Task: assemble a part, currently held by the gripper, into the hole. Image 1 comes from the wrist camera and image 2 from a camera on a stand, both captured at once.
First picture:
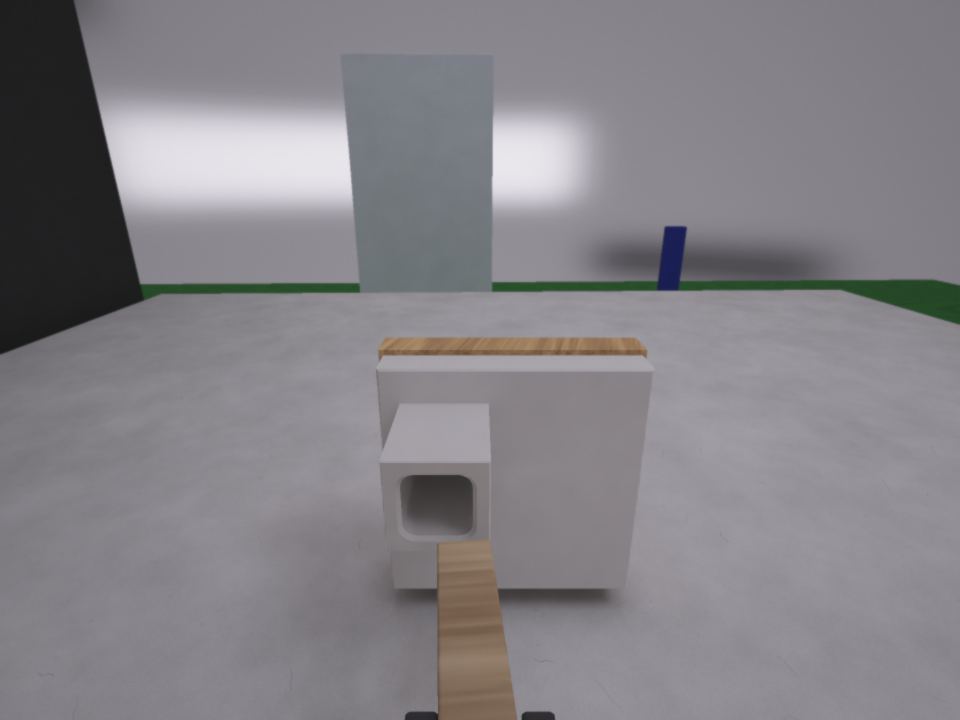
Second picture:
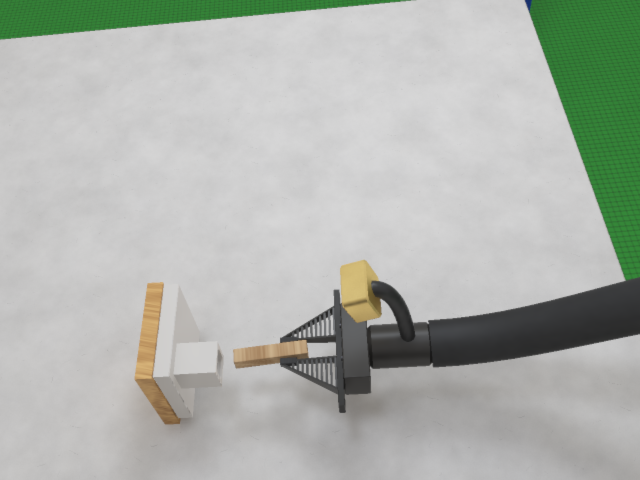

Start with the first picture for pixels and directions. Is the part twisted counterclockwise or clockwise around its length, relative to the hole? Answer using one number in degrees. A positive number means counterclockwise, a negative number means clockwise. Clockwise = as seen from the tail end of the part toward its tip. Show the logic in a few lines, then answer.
Across its tip, its midline runs from (440, 561) to (487, 558)
Matched to the hole, that would run from (440, 561) to (487, 558)
So it's rolled about 0°
=> 0
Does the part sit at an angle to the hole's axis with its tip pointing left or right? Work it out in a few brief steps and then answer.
Tip at (463, 560)
30 mm back along its center line: (471, 658)
If it were straight, that would be at (459, 658)
The difference has a component of 11.5 px right
At about 4.54 px/mm, that's 11.5 / 4.54 = 2.5 mm
Its tail end leans asin(2.5 / 30) = 5° that way, so its tip points left
=> left
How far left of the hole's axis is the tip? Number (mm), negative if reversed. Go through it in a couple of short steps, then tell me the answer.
Tip at (463, 560), hole at (436, 508)
Gap along the axis ≈ 12.1 mm
Pushed straight in, it lands at (465, 531)
Its miss has a component of 30.3 px right
Scale that way ≈ 3.37 px/mm
Offset = 30.3 / 3.37 = 9.0 mm
=> -9.0
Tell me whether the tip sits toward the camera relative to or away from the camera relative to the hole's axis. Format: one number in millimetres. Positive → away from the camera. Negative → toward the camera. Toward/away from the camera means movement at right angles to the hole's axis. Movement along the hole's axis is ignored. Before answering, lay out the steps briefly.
The first picture: tip at (463, 560), hole at (436, 508)
The second picture: tip at (234, 359), hole at (219, 363)
Let g be the gap along the axis, d the offset away from the first picture's camera, and s the offset to the right in the first picture
s ≈ 9.0 mm
In the first picture it looks 12.8 mm out along the axis: 0.6 g + 0.8 d - 0.04 s = 12.8
In the second picture it looks 14.0 mm out along the axis: 0.98 g + 0.16 d + 0.1 s = 14.0
Solving: g = 12.2 mm, d = 7.3 mm
=> 7.3
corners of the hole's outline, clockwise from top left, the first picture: (398, 477), (472, 477), (473, 538), (402, 538)
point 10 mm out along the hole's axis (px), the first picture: (433, 531)
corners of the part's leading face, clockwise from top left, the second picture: (233, 349), (235, 355), (235, 368), (233, 362)
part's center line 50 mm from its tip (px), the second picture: (286, 352)
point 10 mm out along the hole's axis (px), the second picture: (230, 363)
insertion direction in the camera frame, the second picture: [-1.00, 0.06, 0.04]
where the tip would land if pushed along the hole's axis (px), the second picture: (221, 359)
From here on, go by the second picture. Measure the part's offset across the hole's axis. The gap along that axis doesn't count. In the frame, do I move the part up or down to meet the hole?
down
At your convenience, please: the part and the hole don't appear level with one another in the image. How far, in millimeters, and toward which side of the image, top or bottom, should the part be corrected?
Toward the bottom, 3.8 mm
